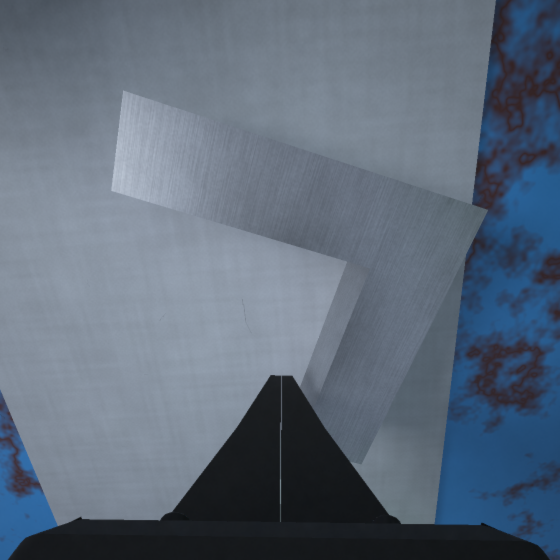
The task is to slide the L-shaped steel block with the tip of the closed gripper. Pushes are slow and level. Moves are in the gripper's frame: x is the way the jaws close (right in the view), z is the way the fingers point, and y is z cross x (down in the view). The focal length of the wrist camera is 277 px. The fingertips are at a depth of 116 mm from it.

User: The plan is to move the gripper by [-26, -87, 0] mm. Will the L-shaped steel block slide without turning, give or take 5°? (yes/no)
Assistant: no

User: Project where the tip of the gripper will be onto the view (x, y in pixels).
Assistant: [204, 155]

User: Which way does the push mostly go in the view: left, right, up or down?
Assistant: up

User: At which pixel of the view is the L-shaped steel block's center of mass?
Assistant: [324, 271]

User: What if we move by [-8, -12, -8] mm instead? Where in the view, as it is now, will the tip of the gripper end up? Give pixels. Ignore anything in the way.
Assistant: [259, 364]

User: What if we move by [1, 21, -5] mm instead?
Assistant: [283, 430]

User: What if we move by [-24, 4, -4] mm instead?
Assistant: [224, 393]

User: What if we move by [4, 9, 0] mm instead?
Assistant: [290, 398]

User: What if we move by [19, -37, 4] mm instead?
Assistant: [329, 293]

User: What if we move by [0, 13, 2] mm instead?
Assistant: [281, 402]

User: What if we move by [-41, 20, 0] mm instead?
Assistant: [189, 417]

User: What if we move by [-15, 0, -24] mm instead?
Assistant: [237, 424]
